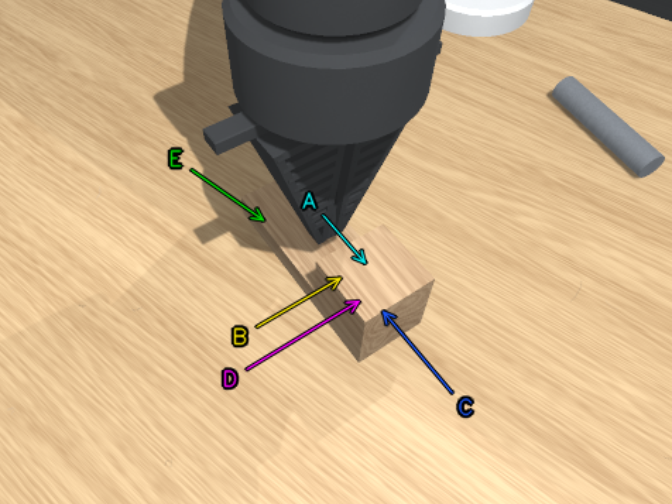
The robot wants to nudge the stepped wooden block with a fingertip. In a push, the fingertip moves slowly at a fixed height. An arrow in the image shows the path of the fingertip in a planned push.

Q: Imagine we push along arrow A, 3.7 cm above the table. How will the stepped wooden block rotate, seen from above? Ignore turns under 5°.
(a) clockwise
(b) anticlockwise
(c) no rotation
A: c
